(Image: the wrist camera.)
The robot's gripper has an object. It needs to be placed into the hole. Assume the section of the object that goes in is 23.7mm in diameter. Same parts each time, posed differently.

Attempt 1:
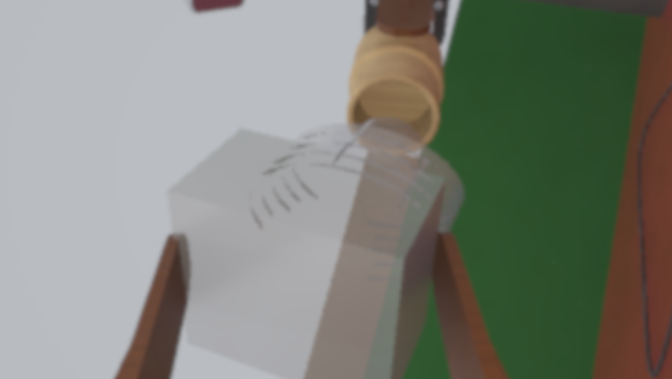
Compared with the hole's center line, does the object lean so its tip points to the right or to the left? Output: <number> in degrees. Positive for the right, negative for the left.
+16.0
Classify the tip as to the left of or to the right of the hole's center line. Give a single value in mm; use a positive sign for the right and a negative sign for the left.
+1
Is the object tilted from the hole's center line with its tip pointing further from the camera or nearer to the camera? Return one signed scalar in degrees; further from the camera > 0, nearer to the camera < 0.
+2.5
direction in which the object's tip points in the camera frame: [0.38, -0.48, 0.79]

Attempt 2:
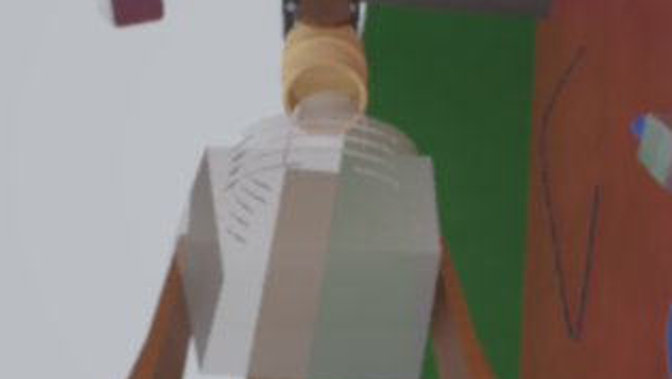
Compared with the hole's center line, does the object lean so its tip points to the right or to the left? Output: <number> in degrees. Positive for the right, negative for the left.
+5.1
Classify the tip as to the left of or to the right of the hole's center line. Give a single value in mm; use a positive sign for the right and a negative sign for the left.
+1
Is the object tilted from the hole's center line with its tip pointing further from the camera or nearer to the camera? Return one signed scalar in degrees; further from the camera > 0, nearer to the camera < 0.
-6.1
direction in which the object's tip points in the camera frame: [0.04, -0.63, 0.78]

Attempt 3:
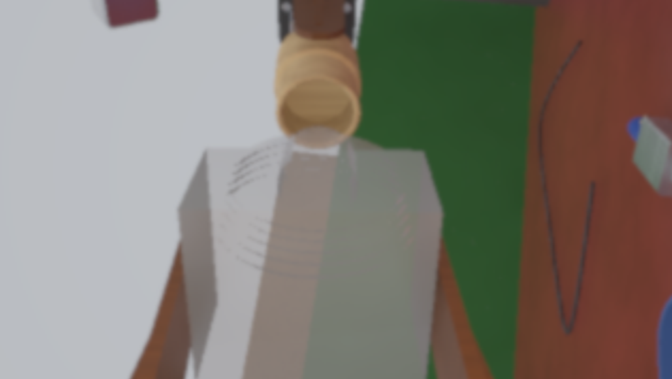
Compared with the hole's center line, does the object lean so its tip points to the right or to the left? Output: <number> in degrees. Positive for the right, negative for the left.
+1.7
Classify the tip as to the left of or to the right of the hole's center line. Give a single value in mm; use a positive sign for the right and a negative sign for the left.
0
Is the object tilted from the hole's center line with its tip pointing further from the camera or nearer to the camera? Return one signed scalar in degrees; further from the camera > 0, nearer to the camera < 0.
+9.3
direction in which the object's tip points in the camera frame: [-0.02, -0.43, 0.90]

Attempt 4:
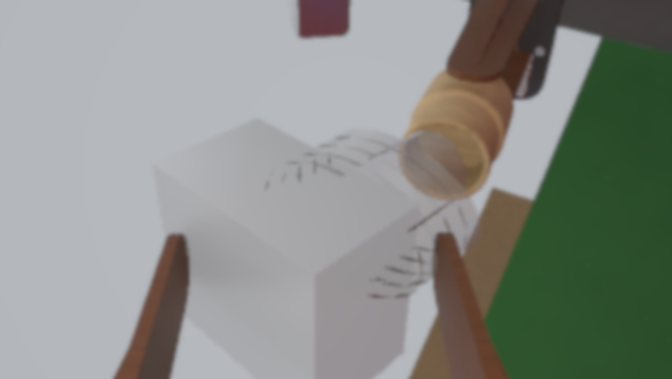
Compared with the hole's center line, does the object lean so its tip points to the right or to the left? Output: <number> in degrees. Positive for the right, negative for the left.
+22.1
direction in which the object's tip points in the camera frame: [0.68, -0.38, 0.62]

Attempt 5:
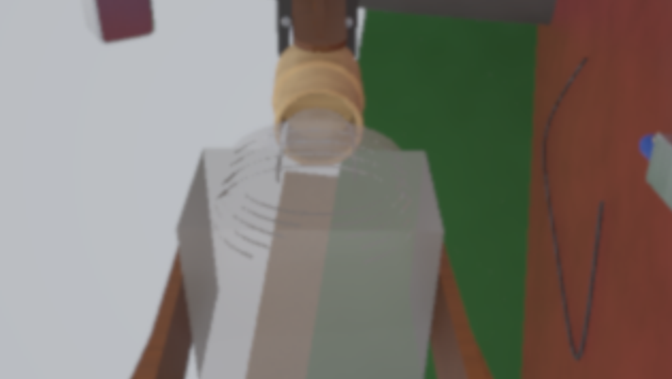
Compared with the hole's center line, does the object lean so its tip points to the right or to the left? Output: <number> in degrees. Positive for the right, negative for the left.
+1.6
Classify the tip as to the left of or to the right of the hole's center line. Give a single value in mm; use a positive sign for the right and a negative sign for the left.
0
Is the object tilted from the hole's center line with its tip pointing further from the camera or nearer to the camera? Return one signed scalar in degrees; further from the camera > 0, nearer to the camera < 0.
0.0
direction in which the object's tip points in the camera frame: [-0.02, -0.54, 0.84]

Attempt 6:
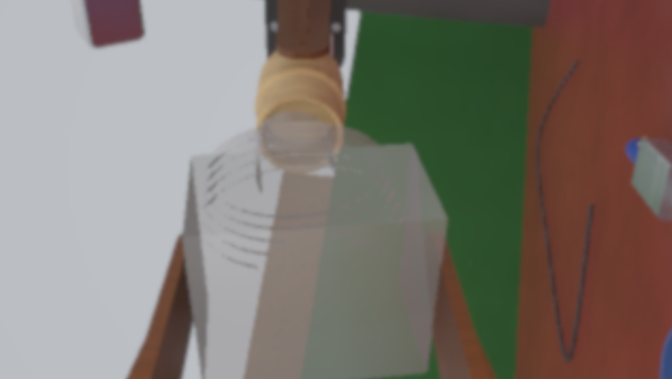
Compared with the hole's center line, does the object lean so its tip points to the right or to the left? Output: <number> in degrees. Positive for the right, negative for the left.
-5.8
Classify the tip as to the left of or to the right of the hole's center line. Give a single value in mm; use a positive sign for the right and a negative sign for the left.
-3
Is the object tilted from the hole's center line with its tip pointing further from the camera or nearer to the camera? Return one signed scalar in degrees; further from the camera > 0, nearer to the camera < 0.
+1.1
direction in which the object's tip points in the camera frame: [-0.15, -0.52, 0.84]
